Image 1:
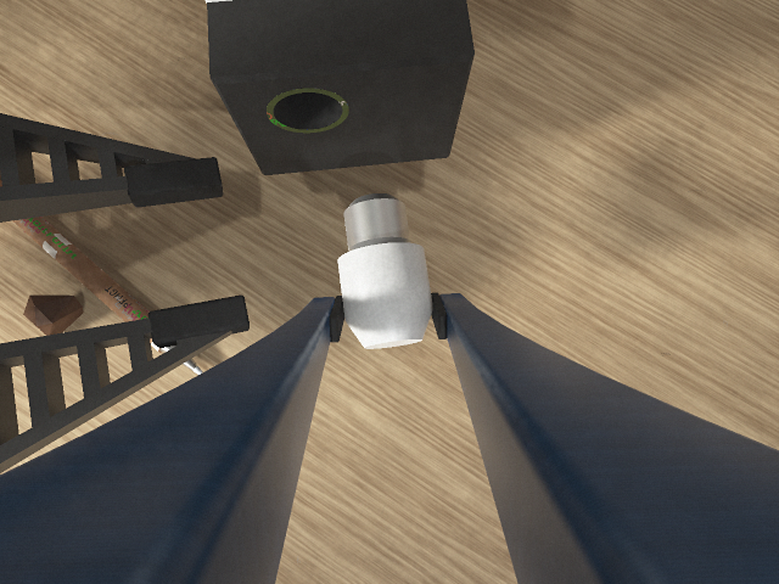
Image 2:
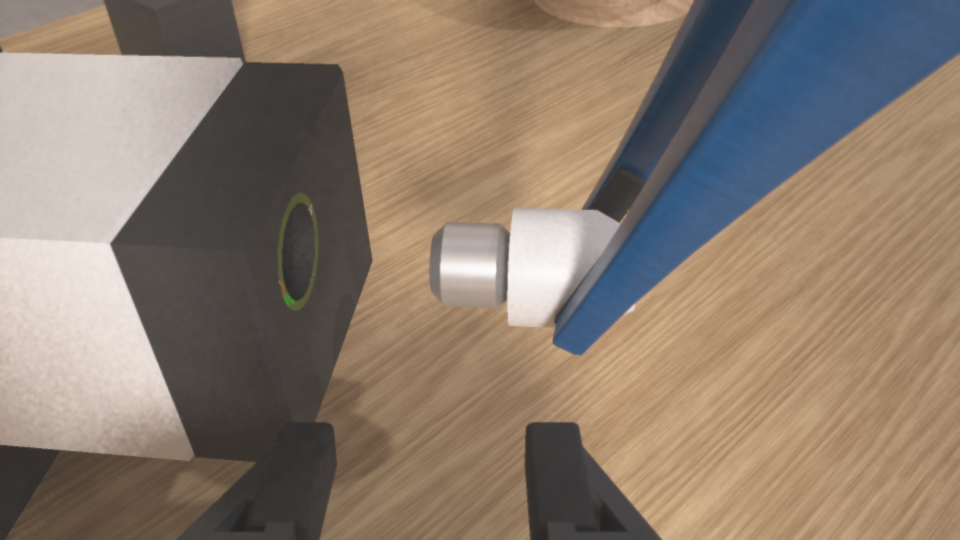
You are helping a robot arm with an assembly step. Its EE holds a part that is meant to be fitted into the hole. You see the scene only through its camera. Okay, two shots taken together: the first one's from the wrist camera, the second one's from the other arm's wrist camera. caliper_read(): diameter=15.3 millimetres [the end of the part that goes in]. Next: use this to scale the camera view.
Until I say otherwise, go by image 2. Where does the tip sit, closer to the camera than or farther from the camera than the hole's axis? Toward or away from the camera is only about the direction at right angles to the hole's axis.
Farther
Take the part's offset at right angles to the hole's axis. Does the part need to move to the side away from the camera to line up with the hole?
No
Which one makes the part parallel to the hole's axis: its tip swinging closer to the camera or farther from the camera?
Farther
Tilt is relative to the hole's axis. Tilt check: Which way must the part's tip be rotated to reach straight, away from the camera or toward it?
The tip must be rotated 2° away from the camera.
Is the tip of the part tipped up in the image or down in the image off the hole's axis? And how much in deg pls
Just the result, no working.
1° down
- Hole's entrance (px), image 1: [308, 112]
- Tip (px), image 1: [373, 201]
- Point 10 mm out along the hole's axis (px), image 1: [311, 151]
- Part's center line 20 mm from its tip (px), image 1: [384, 280]
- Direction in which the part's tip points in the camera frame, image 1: [-0.14, -0.97, 0.20]
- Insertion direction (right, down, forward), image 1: [-0.11, -0.97, 0.21]
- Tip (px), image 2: [433, 263]
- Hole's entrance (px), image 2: [299, 251]
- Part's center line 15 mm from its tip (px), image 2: [517, 266]
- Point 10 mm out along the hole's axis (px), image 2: [359, 254]
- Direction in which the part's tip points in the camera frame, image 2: [-0.99, -0.04, 0.09]
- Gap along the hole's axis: 18.9 mm
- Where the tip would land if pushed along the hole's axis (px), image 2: [331, 257]
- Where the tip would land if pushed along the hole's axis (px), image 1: [366, 132]
